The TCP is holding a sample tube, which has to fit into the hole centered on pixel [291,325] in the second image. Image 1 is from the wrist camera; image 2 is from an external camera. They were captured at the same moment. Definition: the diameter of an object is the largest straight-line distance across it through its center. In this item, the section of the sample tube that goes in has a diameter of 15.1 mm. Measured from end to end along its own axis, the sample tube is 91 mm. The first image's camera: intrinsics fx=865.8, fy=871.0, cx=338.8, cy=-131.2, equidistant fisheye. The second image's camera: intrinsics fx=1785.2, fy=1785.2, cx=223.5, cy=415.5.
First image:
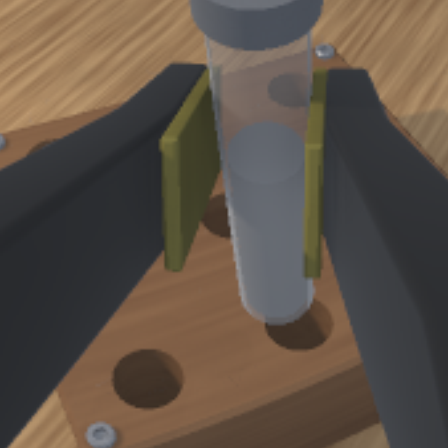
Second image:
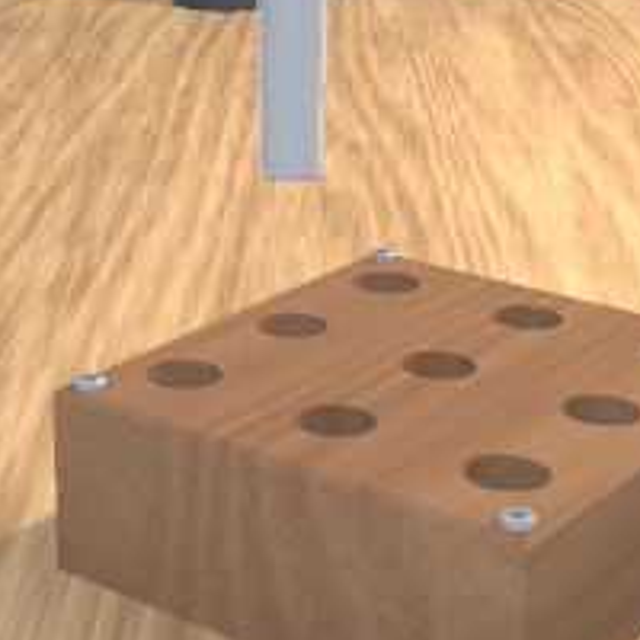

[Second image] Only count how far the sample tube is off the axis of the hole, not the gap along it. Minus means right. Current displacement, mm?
1.2 mm

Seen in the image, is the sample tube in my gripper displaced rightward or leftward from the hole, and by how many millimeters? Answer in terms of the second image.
Leftward, 1.2 mm

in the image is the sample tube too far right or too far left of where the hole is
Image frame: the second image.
too far left

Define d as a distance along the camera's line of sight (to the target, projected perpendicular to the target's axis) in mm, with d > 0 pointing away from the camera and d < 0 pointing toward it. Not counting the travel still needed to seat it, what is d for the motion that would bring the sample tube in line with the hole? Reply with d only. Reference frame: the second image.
-14.4

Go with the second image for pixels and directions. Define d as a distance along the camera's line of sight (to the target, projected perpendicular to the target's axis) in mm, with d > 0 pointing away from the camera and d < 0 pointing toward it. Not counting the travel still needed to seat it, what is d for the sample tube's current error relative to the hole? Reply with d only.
14.4

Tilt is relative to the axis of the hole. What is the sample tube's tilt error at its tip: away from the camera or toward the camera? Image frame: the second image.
The tip is off by 8° toward the camera.

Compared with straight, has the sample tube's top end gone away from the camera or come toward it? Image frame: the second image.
Away

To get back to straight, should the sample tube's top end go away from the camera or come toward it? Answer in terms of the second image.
Toward
